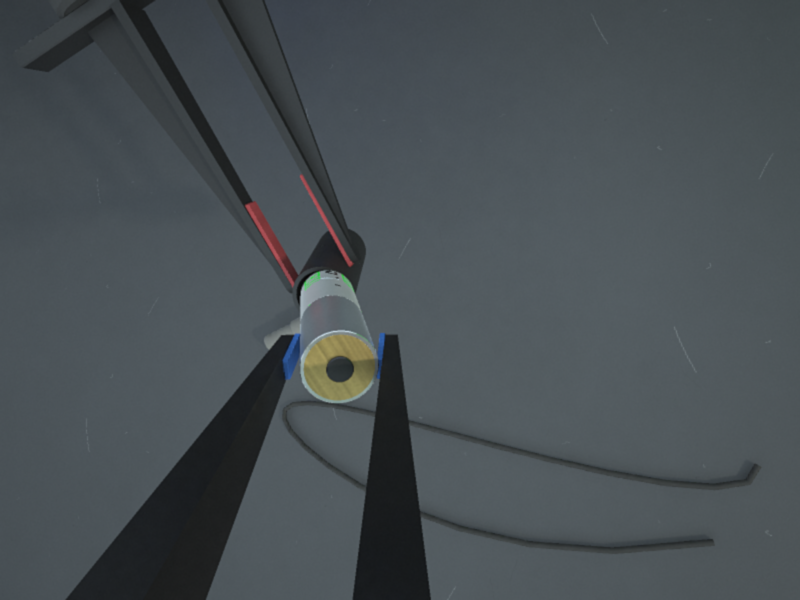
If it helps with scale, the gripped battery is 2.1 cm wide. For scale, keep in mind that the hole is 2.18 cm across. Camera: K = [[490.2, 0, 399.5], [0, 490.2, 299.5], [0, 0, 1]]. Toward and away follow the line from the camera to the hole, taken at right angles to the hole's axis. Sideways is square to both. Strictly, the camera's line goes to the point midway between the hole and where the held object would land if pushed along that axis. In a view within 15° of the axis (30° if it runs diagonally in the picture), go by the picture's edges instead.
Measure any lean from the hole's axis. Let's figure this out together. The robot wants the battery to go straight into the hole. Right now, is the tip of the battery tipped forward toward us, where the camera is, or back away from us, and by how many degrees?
Back away from us, 11 degrees.
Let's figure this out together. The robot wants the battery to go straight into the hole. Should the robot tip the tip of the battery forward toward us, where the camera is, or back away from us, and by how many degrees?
Forward toward us, 11 degrees.
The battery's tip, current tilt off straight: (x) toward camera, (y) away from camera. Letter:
y
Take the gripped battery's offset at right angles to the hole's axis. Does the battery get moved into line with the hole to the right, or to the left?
left
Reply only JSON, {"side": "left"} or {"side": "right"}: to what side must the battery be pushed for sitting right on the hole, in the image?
{"side": "left"}
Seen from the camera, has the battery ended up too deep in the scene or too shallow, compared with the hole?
Too shallow
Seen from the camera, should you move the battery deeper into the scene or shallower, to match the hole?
Deeper
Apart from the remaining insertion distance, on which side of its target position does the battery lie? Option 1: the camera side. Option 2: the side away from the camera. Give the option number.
1
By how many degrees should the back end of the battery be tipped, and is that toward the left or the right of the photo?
8°, toward the left.
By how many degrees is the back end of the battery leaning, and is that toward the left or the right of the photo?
8°, toward the right.
